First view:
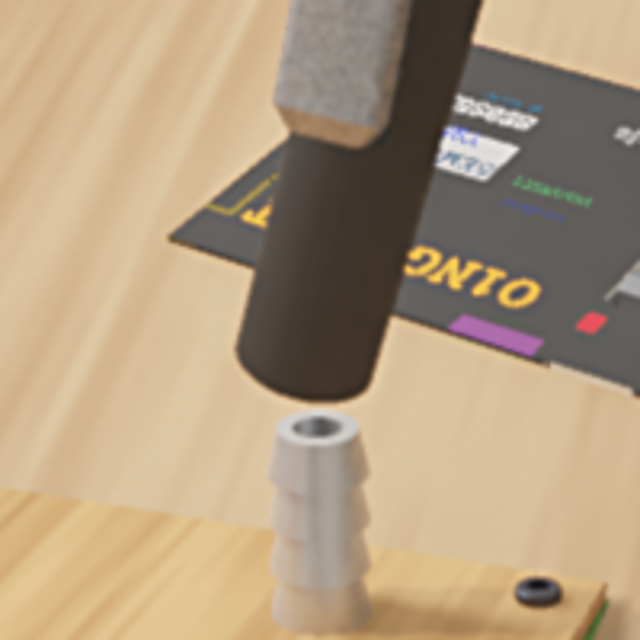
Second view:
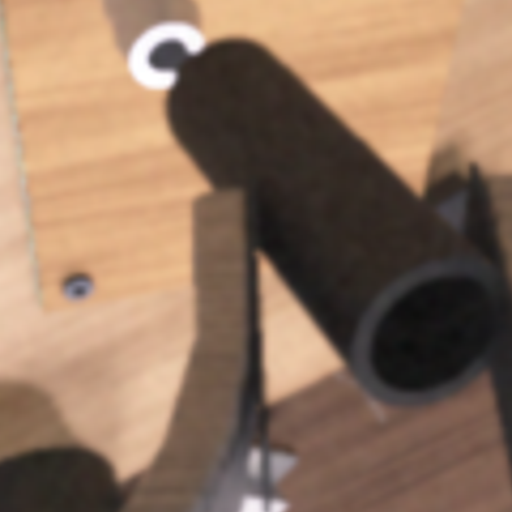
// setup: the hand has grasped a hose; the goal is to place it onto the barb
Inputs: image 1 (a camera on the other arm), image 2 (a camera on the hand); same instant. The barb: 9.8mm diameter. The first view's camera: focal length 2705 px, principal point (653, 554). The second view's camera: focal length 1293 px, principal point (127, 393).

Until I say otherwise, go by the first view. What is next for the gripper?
Swing the hose's rear end 14° left and 11° away from the camera, pivoting on its leading end. Move the hose 1 mm right and 4 mm away from the camera. Then push it straight on.
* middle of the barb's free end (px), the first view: (317, 427)
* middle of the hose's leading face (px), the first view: (303, 364)
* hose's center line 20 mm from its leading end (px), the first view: (354, 179)
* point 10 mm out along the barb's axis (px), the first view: (315, 328)
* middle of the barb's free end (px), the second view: (167, 55)
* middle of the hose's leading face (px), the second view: (225, 98)
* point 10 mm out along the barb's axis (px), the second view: (191, 120)
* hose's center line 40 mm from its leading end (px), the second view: (403, 301)
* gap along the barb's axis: 8 mm
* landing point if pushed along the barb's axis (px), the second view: (204, 46)
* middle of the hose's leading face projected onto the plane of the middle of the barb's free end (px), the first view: (306, 444)
